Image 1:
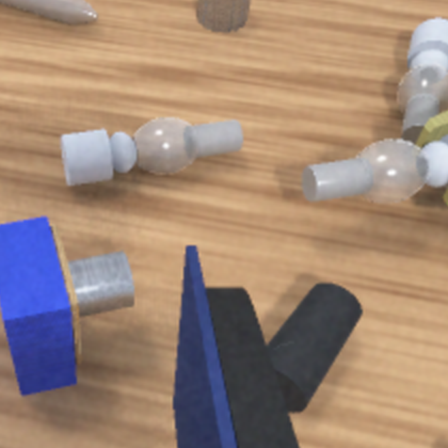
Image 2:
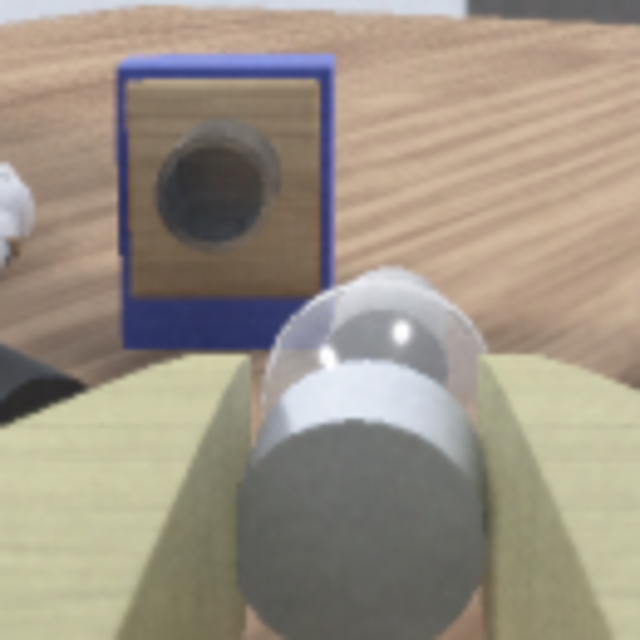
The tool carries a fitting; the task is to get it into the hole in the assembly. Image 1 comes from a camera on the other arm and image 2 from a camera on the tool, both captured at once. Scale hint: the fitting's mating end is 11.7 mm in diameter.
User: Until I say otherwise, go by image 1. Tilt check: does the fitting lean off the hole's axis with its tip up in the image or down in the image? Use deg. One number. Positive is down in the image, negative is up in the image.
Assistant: -1.7

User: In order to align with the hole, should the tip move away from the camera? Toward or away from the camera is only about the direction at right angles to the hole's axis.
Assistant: no

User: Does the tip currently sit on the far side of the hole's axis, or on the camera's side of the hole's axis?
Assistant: far side
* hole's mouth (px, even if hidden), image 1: (127, 278)
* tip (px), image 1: (308, 184)
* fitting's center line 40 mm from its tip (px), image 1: (424, 166)
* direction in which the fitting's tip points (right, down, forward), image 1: [-0.98, 0.17, -0.11]
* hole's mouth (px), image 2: (214, 194)
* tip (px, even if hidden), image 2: (391, 323)
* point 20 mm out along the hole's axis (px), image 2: (200, 221)
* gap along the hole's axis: 66.5 mm
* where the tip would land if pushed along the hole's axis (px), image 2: (390, 207)
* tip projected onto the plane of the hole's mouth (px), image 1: (107, 221)
